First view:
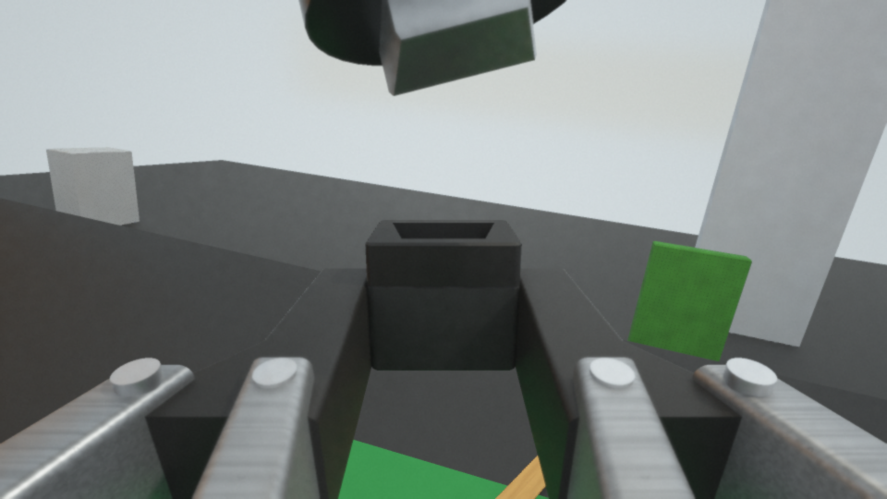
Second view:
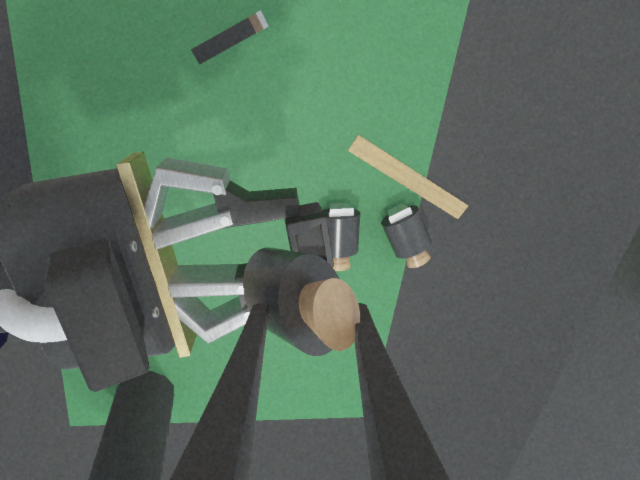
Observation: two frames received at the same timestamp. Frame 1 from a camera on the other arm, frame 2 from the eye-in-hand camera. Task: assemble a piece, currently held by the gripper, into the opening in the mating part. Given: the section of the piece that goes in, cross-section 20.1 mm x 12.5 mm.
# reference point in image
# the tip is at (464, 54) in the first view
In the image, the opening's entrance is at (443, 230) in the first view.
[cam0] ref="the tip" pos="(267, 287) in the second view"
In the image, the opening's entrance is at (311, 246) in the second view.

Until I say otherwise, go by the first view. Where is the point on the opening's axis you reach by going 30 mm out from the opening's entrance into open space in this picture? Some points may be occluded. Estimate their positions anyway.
(443, 54)

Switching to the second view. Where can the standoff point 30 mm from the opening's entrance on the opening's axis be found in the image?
(321, 274)

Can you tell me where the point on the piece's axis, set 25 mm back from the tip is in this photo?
(291, 297)

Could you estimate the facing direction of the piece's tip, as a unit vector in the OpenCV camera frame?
[-0.45, -0.05, 0.89]

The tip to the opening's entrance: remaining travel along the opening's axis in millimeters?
27 mm

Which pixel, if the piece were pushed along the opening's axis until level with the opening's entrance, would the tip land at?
(264, 261)

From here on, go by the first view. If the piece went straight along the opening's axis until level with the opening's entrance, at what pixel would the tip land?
(461, 268)

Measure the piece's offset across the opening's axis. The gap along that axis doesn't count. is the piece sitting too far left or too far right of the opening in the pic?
too far right

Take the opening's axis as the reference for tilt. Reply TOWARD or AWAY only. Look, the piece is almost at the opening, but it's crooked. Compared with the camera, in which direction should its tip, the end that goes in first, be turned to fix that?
AWAY

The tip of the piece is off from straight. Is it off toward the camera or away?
toward

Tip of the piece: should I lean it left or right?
Left.

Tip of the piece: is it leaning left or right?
Right.

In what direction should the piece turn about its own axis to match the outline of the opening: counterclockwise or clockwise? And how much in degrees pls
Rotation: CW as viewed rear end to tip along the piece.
0 degrees

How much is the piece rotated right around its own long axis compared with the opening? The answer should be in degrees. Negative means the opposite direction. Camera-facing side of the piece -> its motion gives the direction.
0

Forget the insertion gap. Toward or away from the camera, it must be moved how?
Away from the camera

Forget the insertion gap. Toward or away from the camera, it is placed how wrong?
Too much toward the camera

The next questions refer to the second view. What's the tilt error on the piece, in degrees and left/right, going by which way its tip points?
21° left

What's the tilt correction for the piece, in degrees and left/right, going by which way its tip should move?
21° right
